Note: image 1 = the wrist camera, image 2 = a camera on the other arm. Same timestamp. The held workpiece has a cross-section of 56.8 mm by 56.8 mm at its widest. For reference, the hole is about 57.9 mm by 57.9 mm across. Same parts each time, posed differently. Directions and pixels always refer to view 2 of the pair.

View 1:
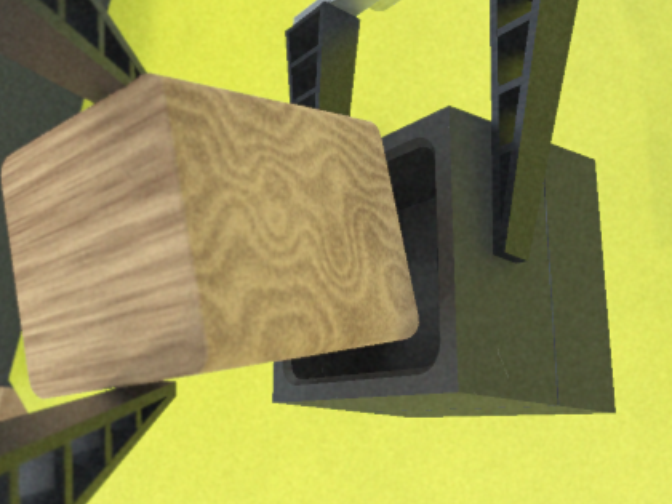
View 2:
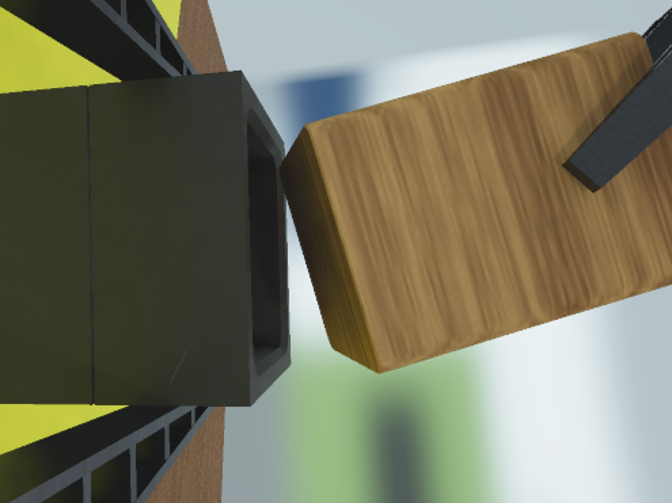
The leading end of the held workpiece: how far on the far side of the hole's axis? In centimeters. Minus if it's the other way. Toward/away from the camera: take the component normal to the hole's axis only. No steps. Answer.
-0.42
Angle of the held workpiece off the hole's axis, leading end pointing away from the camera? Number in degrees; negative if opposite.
-14.9
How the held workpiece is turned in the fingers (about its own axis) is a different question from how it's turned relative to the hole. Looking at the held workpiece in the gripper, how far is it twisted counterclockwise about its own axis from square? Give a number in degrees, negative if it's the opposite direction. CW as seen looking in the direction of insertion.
9.8
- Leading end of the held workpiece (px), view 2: (320, 254)
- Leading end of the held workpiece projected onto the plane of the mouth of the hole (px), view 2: (269, 256)

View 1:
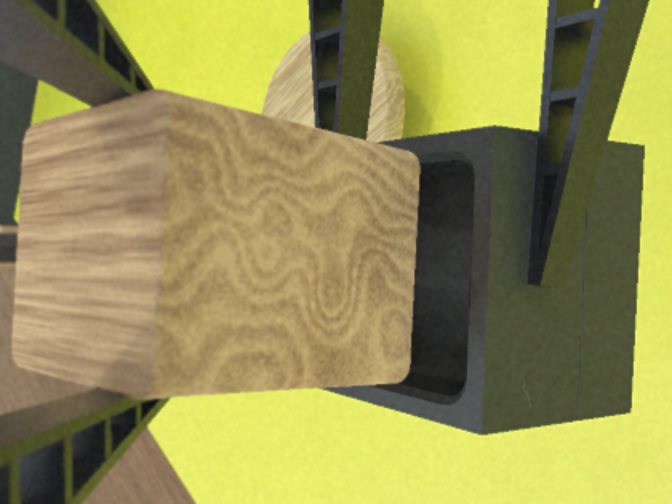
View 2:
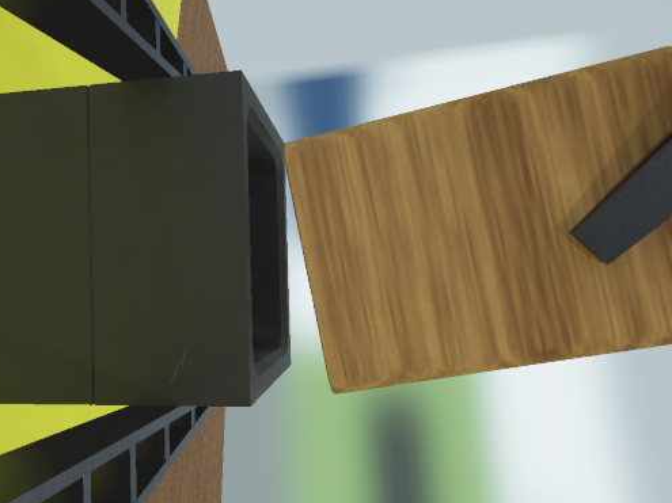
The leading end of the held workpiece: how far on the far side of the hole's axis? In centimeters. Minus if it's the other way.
-0.23
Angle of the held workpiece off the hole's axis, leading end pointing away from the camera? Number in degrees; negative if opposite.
3.0
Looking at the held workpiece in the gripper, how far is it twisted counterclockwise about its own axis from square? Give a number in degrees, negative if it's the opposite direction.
-3.6
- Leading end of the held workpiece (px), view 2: (322, 267)
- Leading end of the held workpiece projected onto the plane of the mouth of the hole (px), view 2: (270, 268)

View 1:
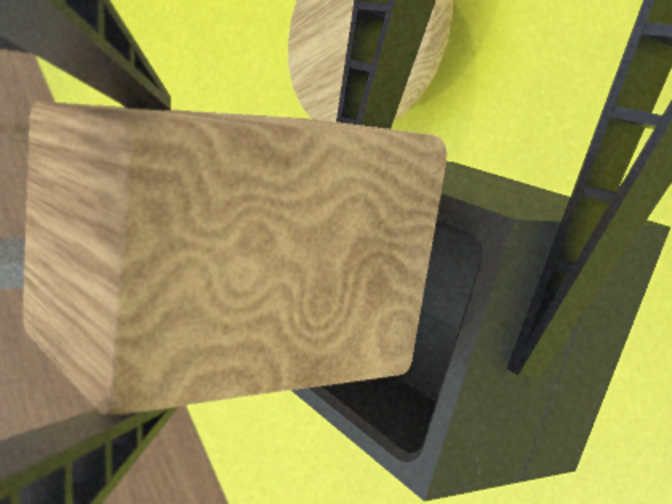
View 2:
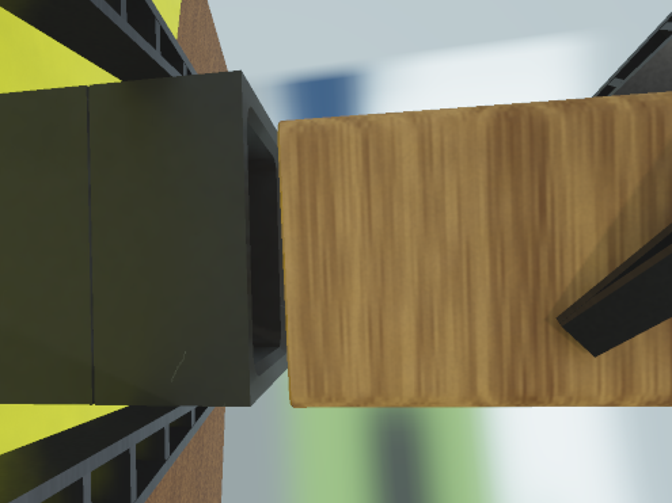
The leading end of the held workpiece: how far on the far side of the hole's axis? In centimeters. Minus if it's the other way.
-1.87
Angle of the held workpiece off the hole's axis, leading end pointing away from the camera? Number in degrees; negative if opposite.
-2.5
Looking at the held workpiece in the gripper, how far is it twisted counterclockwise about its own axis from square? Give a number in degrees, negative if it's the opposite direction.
-17.2
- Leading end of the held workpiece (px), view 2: (293, 259)
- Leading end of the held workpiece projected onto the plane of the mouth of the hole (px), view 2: (260, 260)

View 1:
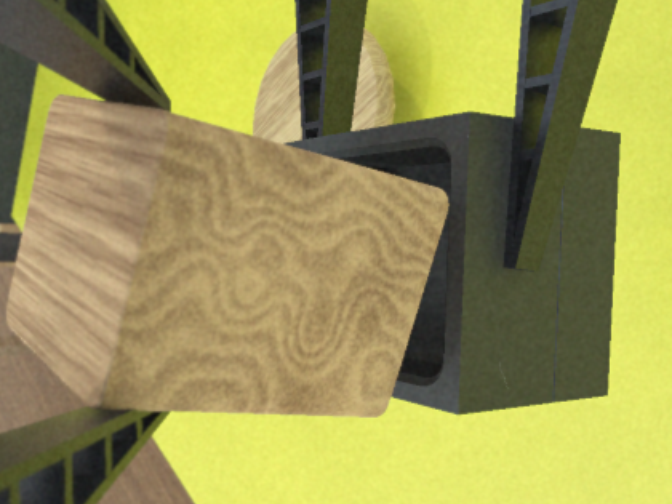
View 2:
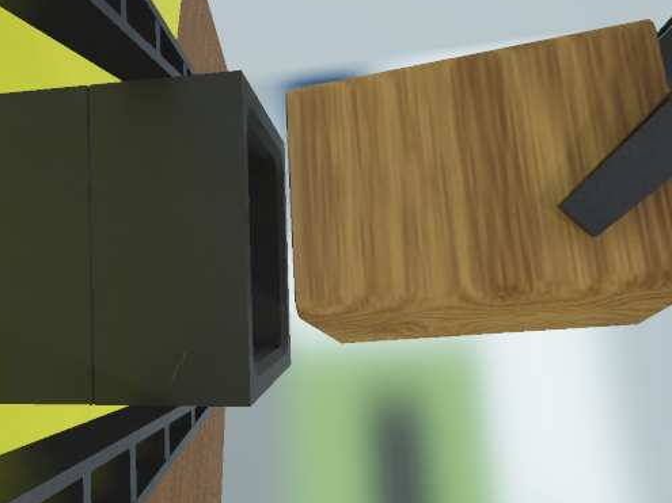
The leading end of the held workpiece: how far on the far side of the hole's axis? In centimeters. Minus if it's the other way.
0.54
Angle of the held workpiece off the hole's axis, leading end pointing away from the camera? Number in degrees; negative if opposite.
7.1
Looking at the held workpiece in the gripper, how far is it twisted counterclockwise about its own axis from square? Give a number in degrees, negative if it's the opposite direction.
-17.2
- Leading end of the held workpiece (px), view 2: (316, 229)
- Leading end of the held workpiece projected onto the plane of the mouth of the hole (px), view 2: (273, 230)
